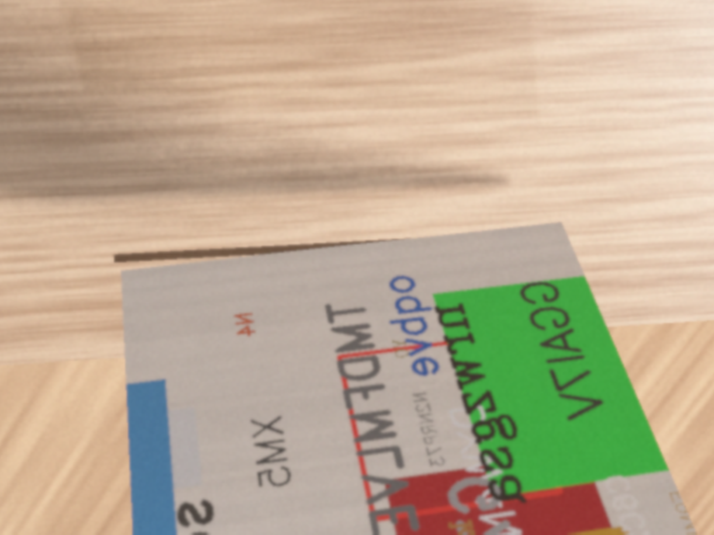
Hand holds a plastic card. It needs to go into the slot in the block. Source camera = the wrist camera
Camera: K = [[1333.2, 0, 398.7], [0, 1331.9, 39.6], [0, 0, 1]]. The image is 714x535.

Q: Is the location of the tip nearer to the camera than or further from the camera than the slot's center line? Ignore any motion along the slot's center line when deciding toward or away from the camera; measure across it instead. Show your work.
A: Tip at [347, 246], slot at [328, 246]
Gap along the axis ≈ 9.1 mm
Pushed straight in, it lands at [341, 211]
Its miss has a component of 32.3 px nearer to the camera
Scale that way ≈ 6.87 px/mm
Offset = 32.3 / 6.87 = 4.7 mm
Answer: nearer
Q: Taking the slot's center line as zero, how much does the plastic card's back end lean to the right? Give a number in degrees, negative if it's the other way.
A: 2
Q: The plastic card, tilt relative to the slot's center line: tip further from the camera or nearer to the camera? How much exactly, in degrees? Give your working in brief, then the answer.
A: Tip at [347, 246]
30 mm back along its center line: [396, 448]
If it were straight, that would be at [375, 394]
The difference has a component of 63.2 px further from the camera
At about 8.11 px/mm, that's 63.2 / 8.11 = 7.8 mm
Its back end leans asin(7.8 / 30) = 15° that way, so its tip points nearer to the camera
Answer: 15° nearer
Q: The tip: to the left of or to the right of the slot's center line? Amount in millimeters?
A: 2.4 mm right
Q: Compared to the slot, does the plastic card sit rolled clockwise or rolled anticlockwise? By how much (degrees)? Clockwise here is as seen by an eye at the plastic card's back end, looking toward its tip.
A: 1° anticlockwise
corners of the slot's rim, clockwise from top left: [121, 253], [527, 231], [527, 240], [122, 262]
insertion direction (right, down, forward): [-0.13, -0.35, 0.93]
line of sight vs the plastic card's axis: 45°
